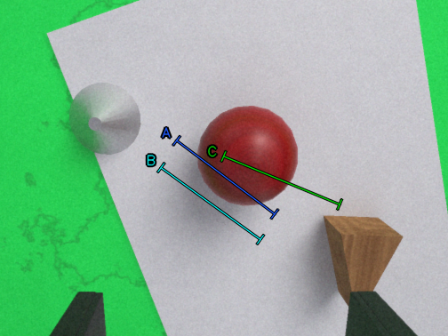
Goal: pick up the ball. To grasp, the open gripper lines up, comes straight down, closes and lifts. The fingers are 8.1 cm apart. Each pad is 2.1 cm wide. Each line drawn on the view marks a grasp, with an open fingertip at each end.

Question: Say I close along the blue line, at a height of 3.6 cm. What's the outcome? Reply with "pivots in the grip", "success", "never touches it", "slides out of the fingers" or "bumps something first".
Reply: success
